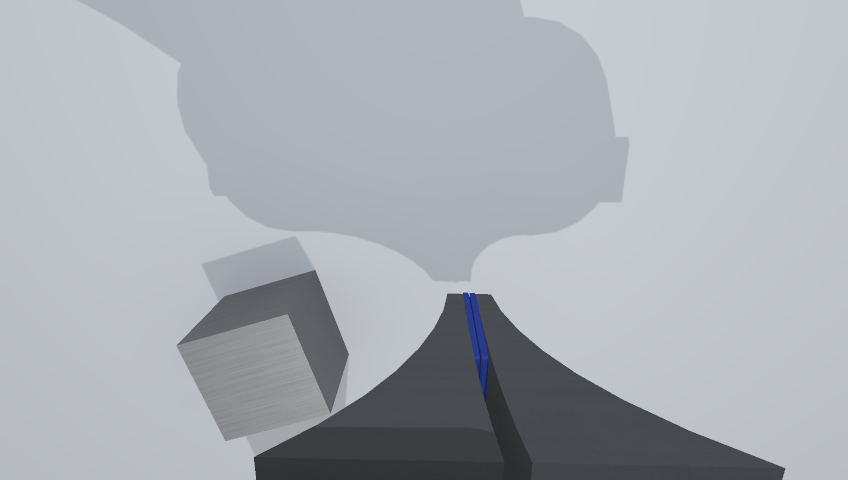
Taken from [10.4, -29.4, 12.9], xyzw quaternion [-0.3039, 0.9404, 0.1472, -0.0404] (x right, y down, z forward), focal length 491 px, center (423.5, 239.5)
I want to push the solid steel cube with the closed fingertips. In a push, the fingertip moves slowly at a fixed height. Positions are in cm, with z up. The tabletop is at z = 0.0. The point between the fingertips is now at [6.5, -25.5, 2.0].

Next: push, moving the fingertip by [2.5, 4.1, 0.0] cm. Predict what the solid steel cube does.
It slides, and turns clockwise by about 25° (seen from above).
